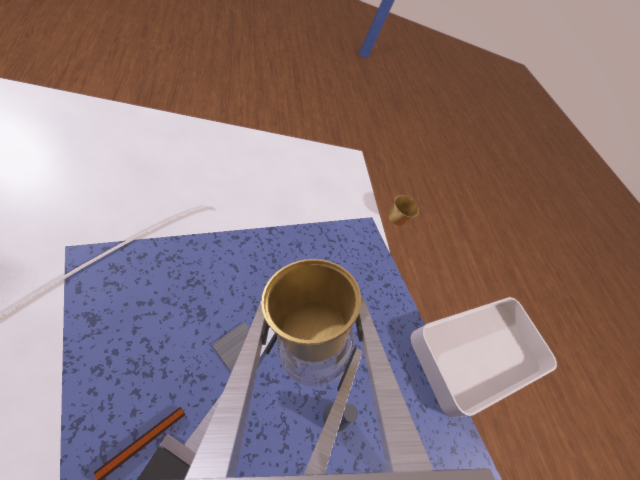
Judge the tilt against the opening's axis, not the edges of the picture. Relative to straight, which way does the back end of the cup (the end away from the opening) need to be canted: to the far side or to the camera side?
Camera side
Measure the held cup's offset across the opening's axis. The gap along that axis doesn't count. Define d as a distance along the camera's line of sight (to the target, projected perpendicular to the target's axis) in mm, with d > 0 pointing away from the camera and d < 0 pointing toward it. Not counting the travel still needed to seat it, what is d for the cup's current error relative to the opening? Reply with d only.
-7.4
